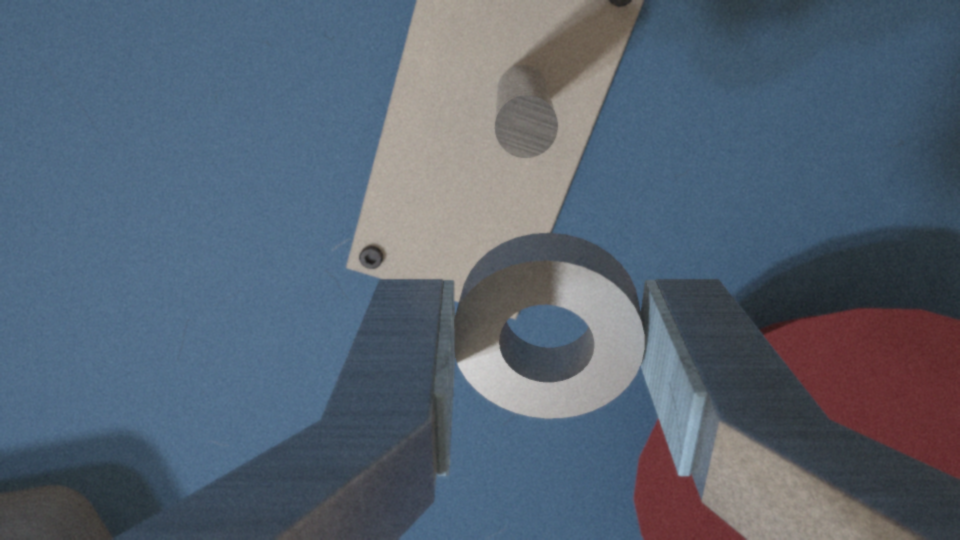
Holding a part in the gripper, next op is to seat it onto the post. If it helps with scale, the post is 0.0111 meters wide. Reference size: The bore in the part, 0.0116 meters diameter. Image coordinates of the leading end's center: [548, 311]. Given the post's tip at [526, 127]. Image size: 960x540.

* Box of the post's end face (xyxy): [494, 95, 558, 158]
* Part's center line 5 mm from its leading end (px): [546, 333]
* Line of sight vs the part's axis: 33°
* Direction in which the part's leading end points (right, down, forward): [0.12, -0.49, 0.87]
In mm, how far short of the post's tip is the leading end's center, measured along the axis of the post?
Can't tell exactly from nearly end-on: probably 35 to 48 mm. A side view would help.
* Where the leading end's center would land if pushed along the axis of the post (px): [536, 208]
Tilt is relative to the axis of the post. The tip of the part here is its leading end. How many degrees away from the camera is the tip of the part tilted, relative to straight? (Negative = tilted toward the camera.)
-4°
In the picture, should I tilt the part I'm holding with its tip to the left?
Yes
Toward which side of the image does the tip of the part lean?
Right
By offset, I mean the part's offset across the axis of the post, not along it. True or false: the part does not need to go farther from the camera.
True
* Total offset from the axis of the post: 15.2 mm
